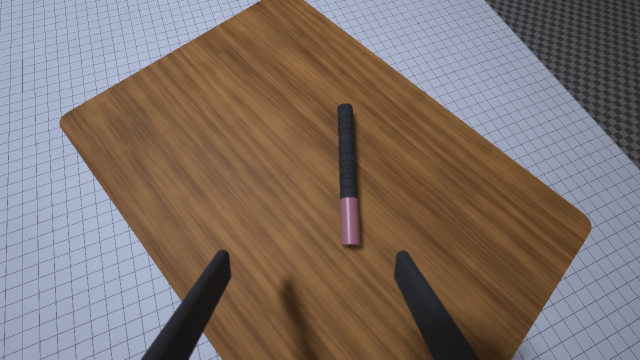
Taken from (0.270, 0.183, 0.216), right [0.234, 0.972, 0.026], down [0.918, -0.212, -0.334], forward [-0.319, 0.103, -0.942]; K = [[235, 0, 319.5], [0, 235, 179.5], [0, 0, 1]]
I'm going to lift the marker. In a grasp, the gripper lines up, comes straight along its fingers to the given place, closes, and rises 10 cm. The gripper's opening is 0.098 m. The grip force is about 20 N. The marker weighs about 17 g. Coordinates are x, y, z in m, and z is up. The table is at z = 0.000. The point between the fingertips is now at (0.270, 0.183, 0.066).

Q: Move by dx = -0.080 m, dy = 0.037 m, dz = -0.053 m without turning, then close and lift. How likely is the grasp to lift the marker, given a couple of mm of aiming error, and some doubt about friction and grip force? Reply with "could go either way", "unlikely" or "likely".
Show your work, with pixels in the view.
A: Open fingertips: (279, 165) and (383, 167)
Their height above the table: 0.013 m
Way in: clear.
The fingers overlap it by 0.012 m from their tips.
Width at the pads: 0.015 m
Once gripped, the pads press on it about 10° from head-on.
Weight: about 17 g
Center of mass: (347, 169)
The pads can hold that.
Answer: likely
